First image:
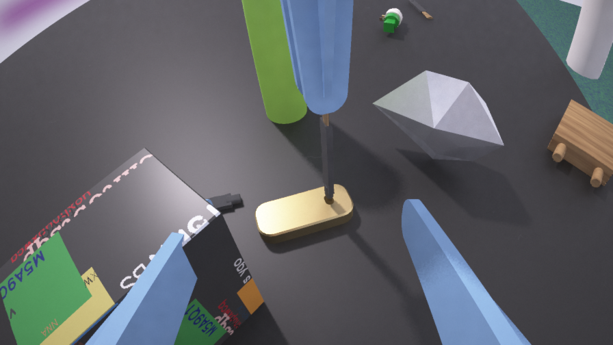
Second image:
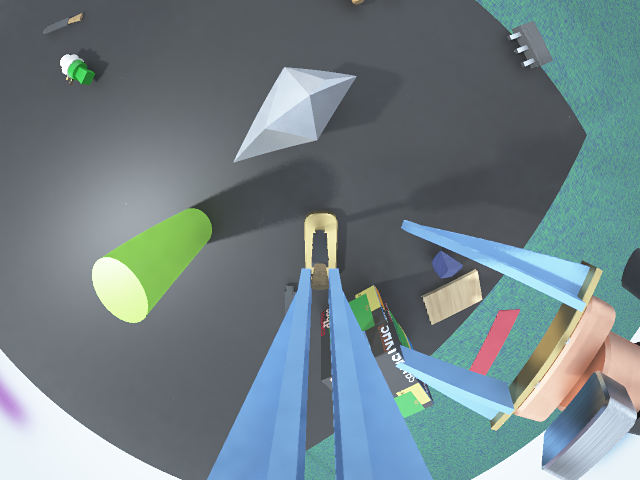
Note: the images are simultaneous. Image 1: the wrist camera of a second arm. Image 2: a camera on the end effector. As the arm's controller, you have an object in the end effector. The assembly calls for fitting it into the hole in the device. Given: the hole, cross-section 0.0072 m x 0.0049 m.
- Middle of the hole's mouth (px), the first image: (329, 199)
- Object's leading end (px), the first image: (329, 194)
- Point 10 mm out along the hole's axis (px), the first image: (328, 187)
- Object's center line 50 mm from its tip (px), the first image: (325, 122)
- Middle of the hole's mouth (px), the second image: (319, 230)
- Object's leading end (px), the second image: (319, 232)
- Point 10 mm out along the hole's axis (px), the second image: (319, 235)
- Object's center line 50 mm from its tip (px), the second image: (320, 265)
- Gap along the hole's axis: 4 mm
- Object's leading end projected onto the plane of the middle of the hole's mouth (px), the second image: (319, 230)
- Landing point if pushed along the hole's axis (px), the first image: (329, 199)
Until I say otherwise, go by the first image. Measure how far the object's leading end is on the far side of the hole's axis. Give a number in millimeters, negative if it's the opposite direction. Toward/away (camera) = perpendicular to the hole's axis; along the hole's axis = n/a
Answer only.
0
